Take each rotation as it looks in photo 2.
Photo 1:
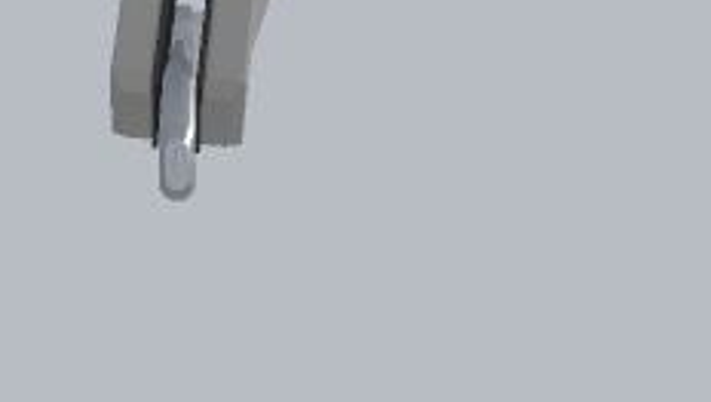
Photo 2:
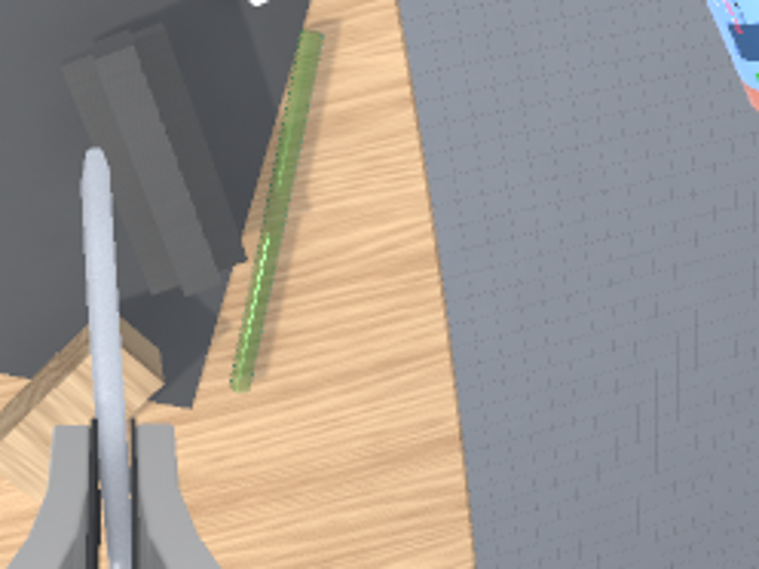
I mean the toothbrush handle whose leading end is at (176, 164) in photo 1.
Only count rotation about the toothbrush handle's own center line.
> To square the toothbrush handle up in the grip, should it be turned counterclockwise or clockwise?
Counterclockwise
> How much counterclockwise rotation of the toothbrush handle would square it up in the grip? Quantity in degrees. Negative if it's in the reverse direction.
5.6
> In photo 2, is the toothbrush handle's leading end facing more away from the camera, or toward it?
Away
